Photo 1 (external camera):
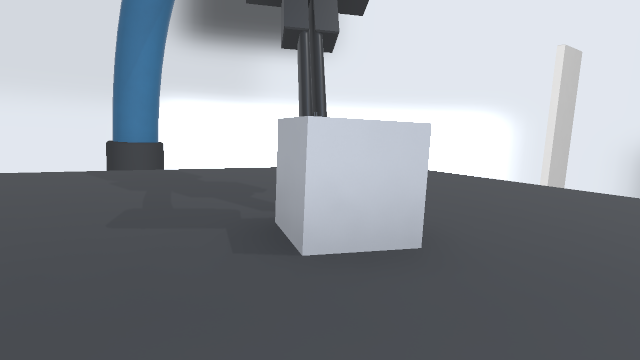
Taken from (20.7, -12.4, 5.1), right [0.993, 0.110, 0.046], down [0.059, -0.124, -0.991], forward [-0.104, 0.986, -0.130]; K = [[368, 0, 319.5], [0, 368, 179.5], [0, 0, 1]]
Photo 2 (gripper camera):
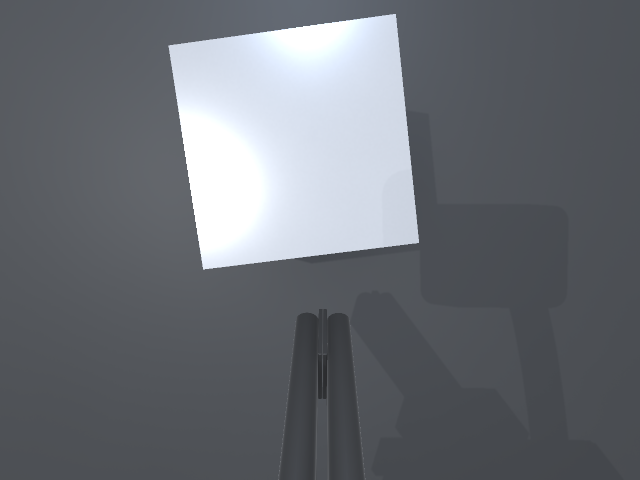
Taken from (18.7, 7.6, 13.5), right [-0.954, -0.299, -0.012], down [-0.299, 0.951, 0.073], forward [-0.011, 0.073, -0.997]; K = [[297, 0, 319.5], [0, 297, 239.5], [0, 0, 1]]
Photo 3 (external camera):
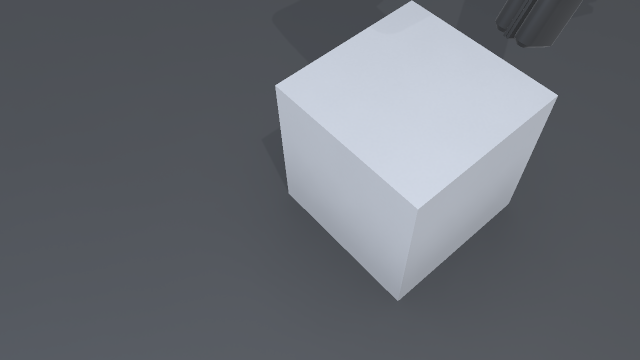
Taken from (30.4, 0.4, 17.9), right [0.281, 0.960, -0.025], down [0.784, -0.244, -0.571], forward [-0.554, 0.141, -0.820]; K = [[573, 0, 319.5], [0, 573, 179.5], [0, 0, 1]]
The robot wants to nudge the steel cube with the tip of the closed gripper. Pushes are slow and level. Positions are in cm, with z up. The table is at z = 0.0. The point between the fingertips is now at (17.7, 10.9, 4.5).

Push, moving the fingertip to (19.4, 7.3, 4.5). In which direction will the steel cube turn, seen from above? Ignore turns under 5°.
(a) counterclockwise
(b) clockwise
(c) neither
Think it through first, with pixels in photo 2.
The push goes from (322, 331) to (304, 202).
In photo 2, it goes mostly up.
The center of mass is at (303, 165). Projected to the push's height, it's at (299, 156).
The push's line passes through the center of mass.
Pushing up, through the center of mass, slides it with almost no turn.
Answer: c

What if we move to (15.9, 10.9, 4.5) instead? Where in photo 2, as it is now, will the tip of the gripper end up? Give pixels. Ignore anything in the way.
(377, 348)

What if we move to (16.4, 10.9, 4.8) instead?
(364, 348)

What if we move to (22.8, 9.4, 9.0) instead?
(35, 248)

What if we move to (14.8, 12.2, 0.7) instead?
(377, 344)
